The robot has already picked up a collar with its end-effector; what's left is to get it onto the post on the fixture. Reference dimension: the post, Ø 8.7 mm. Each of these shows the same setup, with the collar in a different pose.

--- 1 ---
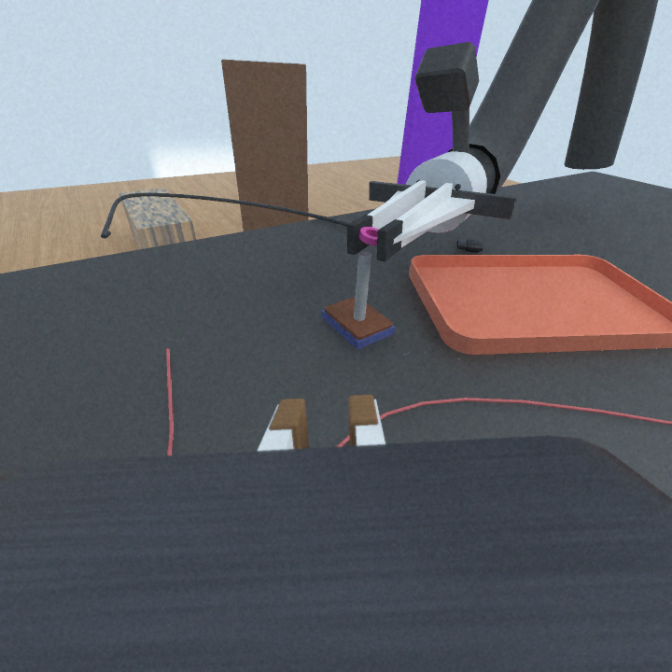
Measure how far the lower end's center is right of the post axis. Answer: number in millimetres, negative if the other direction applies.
+3.1
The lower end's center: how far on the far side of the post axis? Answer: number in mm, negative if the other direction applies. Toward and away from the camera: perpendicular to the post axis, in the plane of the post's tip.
-2.0
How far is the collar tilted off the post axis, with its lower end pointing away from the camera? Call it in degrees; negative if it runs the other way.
+5

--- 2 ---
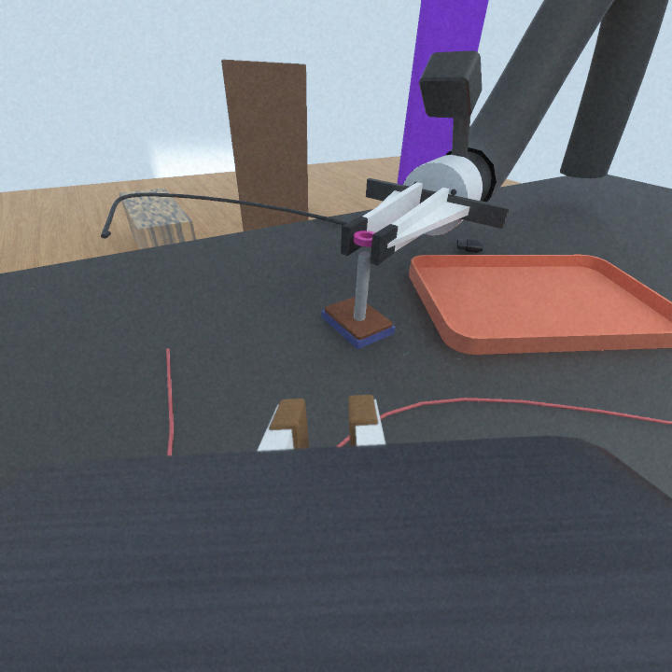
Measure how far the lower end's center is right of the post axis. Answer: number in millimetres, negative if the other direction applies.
0.0
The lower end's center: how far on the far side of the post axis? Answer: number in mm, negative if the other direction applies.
0.0
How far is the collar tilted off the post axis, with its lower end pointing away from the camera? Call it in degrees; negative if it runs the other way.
0

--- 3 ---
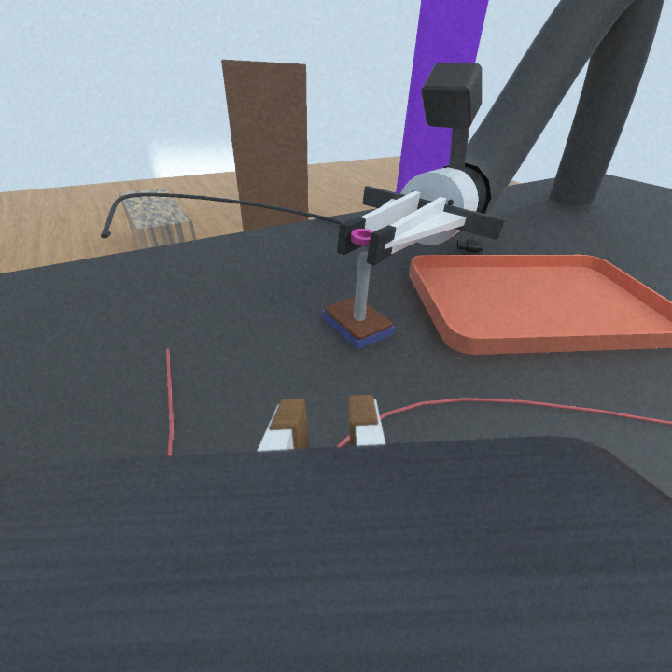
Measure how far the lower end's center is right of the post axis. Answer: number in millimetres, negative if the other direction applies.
-1.8
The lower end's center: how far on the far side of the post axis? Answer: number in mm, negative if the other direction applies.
-3.8
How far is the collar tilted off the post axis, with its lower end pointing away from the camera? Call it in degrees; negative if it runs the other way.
+3

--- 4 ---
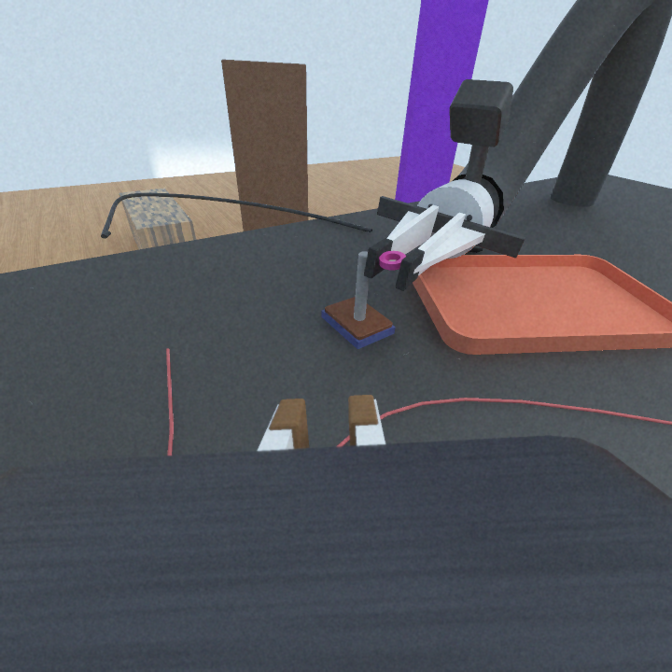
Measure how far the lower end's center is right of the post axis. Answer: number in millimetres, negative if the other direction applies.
+18.2
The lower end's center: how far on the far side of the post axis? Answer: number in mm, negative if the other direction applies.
-15.3
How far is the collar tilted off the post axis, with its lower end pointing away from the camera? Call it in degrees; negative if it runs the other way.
+5

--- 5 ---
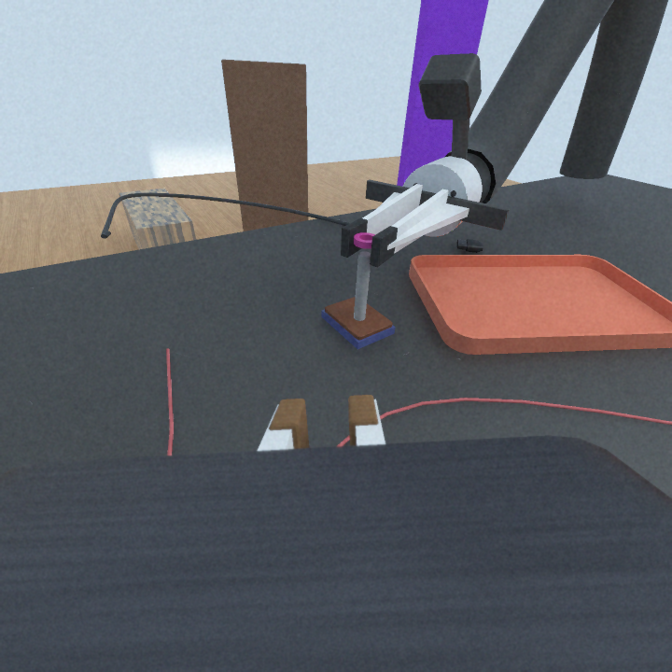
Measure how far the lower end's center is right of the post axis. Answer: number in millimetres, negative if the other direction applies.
0.0
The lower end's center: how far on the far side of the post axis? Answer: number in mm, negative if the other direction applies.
+0.2
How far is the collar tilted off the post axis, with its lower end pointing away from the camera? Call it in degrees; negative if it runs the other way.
0

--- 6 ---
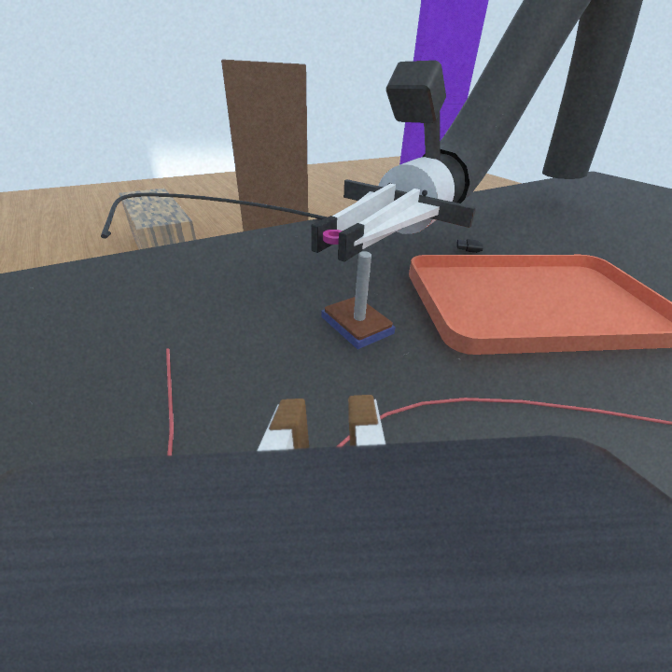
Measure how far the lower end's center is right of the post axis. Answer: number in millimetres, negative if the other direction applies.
-21.2
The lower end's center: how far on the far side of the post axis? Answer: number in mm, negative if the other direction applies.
+13.9
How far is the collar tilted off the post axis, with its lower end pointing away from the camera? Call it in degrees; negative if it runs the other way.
0

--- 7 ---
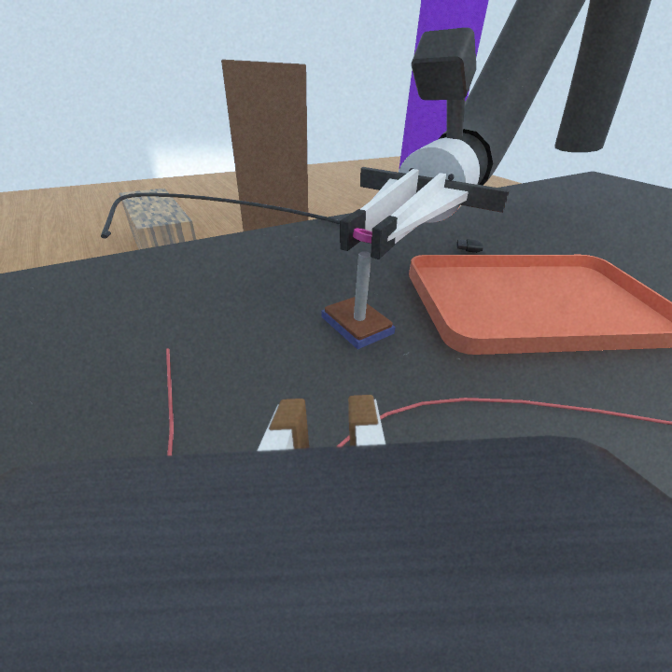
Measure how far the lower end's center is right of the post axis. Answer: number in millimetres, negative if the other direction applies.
-0.9
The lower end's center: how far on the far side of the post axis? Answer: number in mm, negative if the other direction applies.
-4.2
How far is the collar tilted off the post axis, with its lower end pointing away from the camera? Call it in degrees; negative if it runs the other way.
-9

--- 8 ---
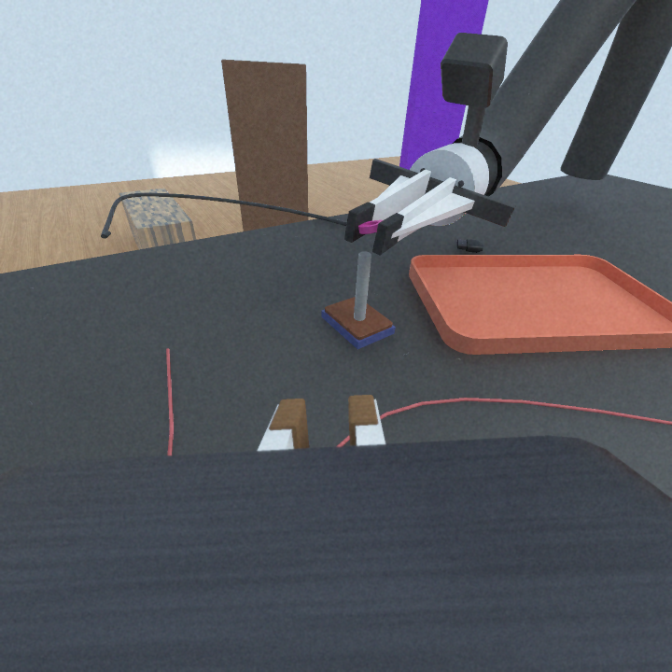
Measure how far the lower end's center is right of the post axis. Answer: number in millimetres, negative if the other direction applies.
+3.2
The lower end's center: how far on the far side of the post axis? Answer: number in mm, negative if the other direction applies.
-3.1
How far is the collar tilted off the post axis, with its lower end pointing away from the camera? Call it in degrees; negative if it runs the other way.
-9
